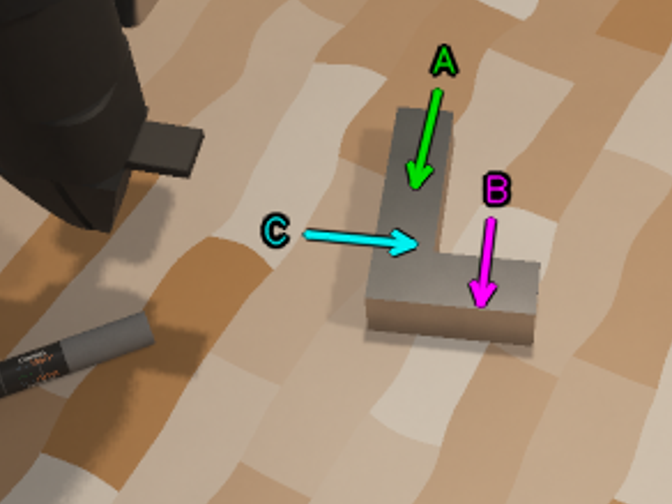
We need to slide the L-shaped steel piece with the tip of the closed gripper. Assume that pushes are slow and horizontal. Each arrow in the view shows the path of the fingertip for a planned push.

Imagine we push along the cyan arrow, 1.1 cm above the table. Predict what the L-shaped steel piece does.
It slides along with almost no turn.
